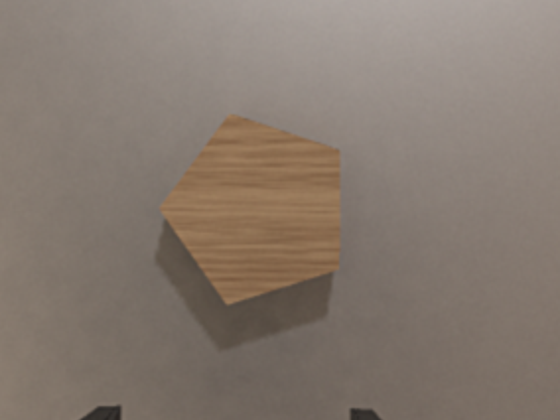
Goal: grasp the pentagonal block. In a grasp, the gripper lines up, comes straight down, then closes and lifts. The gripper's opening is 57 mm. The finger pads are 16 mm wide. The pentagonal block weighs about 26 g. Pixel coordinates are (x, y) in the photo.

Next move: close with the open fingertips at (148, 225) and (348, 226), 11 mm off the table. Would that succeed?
Yes.
